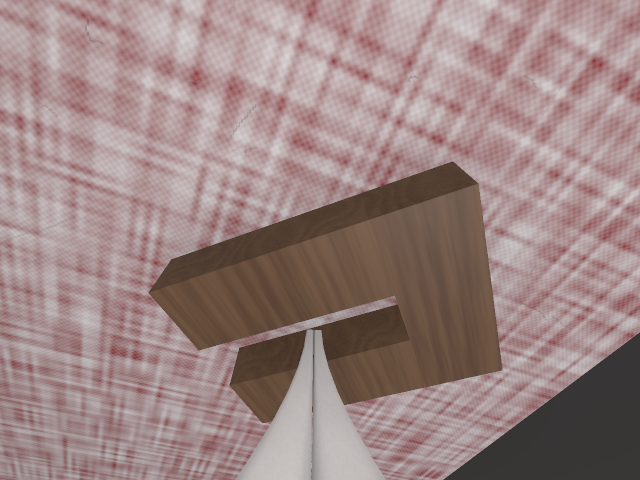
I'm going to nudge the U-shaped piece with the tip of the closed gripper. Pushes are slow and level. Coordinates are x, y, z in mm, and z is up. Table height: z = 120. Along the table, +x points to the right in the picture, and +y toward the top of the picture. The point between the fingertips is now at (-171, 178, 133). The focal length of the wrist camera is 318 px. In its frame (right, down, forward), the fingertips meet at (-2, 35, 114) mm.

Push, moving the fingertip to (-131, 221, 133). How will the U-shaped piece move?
It slides along with almost no turn.

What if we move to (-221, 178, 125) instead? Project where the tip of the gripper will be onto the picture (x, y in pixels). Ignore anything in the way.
(181, 319)
